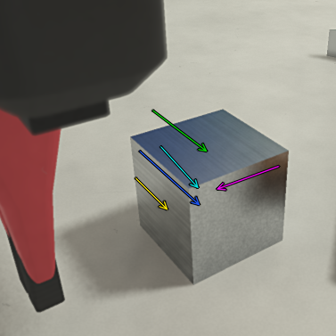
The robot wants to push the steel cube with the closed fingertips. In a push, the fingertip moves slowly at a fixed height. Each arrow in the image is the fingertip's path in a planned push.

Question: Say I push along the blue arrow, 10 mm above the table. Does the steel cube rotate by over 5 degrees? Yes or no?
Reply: No
